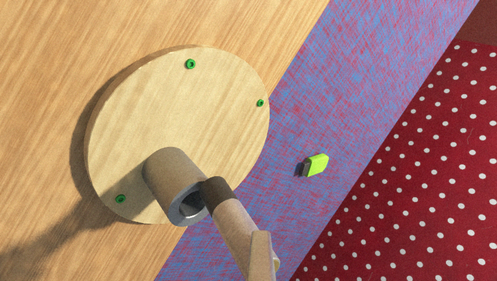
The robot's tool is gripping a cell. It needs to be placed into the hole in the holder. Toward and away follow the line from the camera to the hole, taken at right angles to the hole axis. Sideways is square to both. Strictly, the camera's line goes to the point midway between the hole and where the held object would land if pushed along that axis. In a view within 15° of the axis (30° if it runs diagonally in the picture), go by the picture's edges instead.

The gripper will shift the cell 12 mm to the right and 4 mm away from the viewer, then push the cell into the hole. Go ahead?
Not yet. That move goes the wrong way. Tilt the cell's rear end 8° to the right and 3° away from the viewer, pivoting on its leading end. Move the cell 12 mm to the left and 4 mm away from the viewer. Then push it straight in.
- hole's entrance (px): (194, 204)
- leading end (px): (212, 187)
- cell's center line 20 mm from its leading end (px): (229, 215)
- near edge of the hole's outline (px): (187, 196)
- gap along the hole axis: 2 mm
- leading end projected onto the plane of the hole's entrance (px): (209, 184)
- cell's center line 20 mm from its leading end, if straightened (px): (235, 212)
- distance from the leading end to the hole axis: 12 mm
